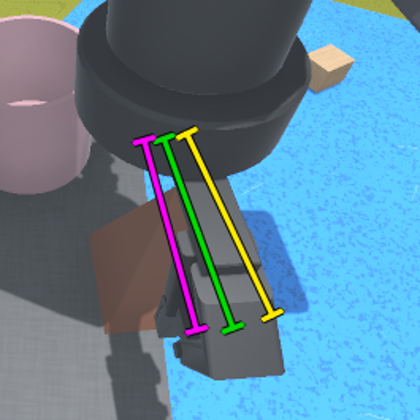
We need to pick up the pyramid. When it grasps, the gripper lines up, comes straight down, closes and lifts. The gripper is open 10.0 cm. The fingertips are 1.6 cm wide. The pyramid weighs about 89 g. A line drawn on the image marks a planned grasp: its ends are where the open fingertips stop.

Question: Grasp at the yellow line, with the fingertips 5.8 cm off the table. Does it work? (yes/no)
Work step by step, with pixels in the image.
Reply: Open fingertips: (186, 133) and (272, 315)
Way in: clear.
Between the pads: nothing. They close 1.0 cm to the side of it.
Answer: no
